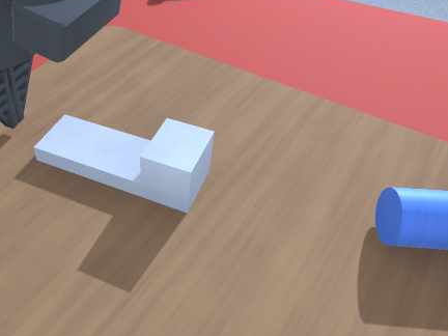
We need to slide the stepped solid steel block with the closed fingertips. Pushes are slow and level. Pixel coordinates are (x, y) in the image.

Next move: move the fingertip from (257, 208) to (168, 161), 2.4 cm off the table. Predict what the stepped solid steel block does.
It slides along with almost no turn.

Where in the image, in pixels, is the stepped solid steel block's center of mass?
(139, 158)
